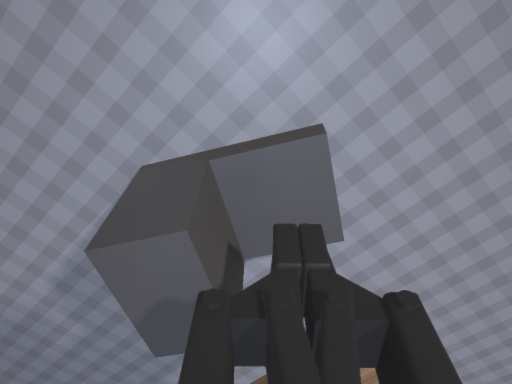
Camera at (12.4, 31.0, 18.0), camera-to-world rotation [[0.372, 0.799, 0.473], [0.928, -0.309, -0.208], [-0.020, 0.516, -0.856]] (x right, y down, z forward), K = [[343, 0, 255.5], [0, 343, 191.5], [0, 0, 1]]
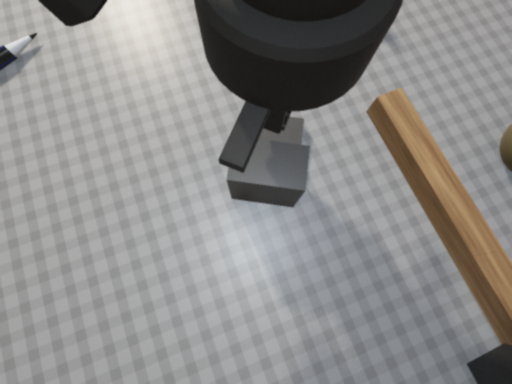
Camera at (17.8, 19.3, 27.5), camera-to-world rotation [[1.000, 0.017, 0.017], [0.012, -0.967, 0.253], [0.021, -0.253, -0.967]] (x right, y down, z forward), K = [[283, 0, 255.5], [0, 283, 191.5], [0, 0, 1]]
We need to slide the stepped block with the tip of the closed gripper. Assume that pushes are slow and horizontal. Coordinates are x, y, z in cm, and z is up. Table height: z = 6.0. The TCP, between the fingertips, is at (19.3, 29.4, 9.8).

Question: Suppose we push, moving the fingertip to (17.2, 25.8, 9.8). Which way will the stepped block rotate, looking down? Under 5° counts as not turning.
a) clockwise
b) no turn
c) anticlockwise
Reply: c
